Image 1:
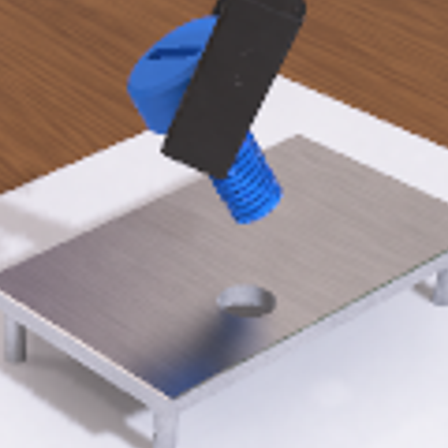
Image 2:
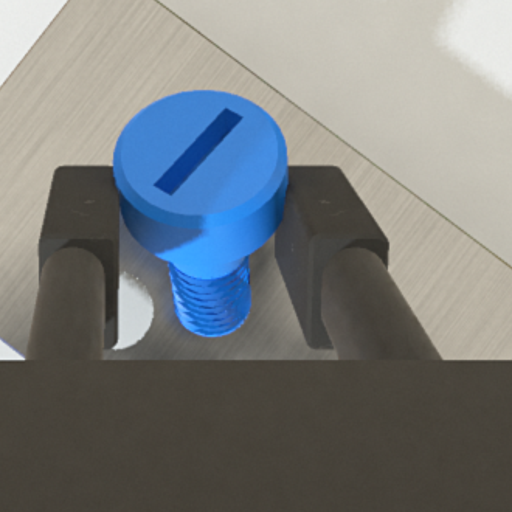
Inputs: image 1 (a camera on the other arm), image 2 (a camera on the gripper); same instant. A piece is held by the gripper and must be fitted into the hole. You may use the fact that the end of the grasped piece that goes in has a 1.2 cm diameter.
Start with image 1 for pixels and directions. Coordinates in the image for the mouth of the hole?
(247, 301)

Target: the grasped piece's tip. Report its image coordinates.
(258, 206)

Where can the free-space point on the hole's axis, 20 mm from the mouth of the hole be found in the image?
(259, 214)

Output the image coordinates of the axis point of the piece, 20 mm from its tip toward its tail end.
(216, 129)

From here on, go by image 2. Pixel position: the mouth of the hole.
(114, 310)

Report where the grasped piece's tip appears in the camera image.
(212, 304)

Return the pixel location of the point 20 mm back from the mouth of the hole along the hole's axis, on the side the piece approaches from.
(113, 312)

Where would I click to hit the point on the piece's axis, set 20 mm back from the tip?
(206, 231)

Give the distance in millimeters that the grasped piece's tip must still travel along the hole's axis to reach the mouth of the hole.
13.7 mm

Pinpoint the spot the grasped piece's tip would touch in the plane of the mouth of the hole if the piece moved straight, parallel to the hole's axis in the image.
(207, 303)

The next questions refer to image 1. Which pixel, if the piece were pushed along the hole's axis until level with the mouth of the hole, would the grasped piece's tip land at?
(250, 263)

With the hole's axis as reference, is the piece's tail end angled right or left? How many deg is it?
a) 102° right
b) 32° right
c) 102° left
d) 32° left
d

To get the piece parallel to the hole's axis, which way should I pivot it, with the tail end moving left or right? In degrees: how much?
32° right

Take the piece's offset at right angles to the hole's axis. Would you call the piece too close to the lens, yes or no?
No

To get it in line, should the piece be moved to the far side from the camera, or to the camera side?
To the camera side, 15.2 mm.
